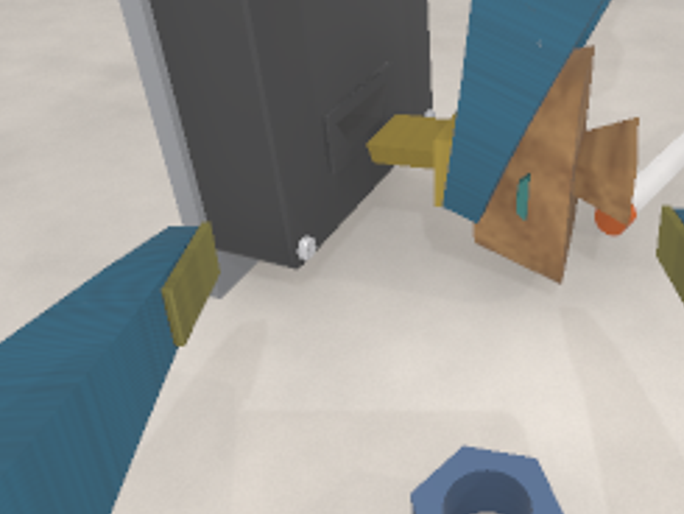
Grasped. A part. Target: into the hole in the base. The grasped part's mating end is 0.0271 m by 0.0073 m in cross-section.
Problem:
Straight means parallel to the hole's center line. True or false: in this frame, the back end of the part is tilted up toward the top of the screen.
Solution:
True

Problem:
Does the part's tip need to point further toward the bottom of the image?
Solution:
No

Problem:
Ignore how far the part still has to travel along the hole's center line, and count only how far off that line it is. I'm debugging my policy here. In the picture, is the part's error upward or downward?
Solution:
Downward

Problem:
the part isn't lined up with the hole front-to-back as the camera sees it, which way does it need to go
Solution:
forward, toward the camera

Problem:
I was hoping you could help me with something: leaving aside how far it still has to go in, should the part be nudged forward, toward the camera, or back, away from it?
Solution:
forward

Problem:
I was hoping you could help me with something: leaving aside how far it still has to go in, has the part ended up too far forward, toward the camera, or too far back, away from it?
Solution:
back

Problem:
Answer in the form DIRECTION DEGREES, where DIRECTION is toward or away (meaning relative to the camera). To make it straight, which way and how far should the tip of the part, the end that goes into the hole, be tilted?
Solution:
away 8
